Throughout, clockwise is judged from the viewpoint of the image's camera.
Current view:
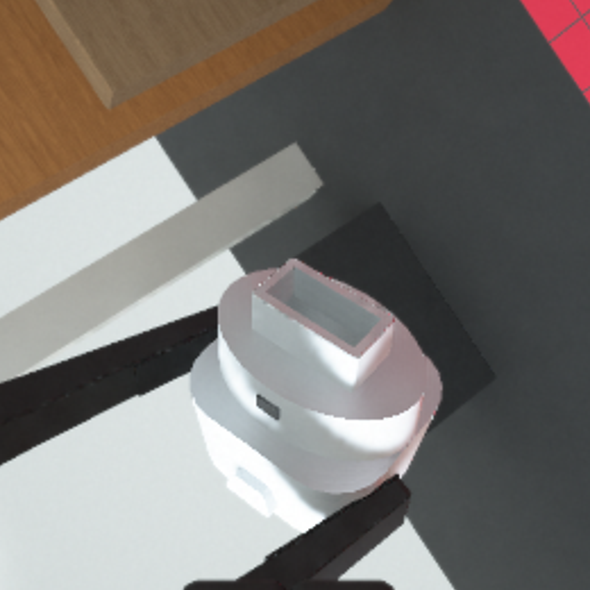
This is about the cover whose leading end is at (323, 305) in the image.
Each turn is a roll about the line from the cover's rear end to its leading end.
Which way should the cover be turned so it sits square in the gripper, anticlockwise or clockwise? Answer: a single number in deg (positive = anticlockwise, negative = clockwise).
-17

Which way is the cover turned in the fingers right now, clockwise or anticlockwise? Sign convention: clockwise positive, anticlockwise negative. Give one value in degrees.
-17
